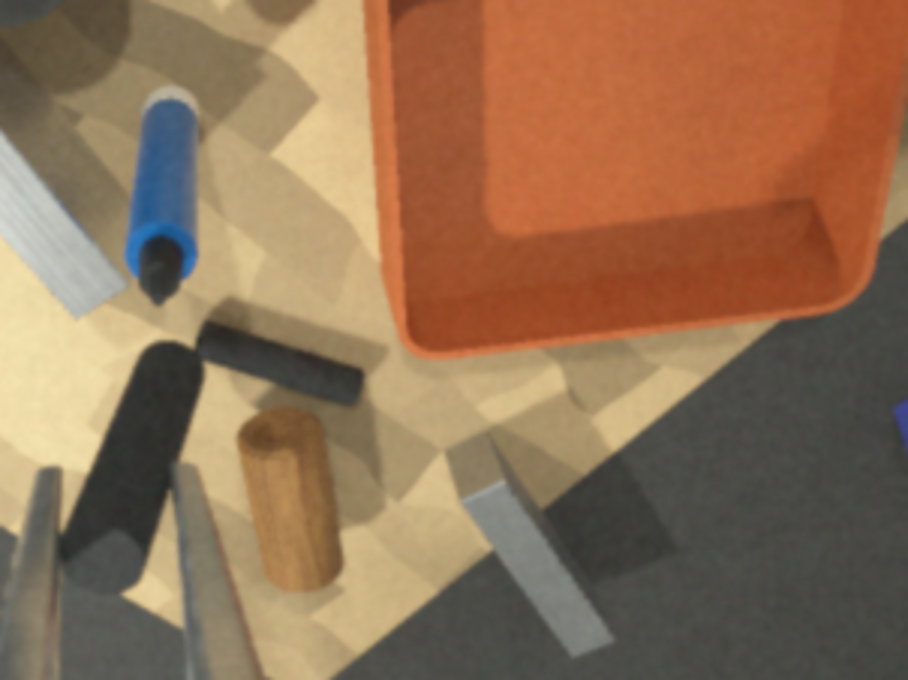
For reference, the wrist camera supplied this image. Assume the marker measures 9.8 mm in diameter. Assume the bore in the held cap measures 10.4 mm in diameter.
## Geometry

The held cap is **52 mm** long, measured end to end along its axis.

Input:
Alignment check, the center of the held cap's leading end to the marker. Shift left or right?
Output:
Left
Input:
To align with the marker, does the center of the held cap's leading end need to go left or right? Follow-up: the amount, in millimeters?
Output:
Left, 3.1 mm
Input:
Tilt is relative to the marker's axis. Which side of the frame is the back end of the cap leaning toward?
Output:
Left
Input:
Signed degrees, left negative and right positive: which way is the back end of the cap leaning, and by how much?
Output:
-10°
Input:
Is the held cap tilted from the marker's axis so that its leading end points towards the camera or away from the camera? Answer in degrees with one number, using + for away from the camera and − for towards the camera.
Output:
1
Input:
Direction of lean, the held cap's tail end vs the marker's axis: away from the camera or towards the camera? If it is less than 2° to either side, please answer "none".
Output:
none
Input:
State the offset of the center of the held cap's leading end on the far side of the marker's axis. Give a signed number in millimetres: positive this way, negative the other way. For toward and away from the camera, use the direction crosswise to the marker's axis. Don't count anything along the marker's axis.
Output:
-0.3
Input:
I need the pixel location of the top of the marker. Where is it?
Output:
[158, 300]
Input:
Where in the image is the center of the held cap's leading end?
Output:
[171, 370]
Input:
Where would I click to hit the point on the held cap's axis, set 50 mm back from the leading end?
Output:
[104, 548]
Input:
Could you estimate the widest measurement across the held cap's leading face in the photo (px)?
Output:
71 px
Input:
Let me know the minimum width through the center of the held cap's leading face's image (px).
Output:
60 px
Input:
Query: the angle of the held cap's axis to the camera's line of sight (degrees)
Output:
32°
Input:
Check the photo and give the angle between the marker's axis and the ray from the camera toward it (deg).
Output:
29°
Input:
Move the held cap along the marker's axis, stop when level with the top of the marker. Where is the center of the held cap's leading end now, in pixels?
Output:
[173, 299]
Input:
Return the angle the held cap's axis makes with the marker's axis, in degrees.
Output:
10°
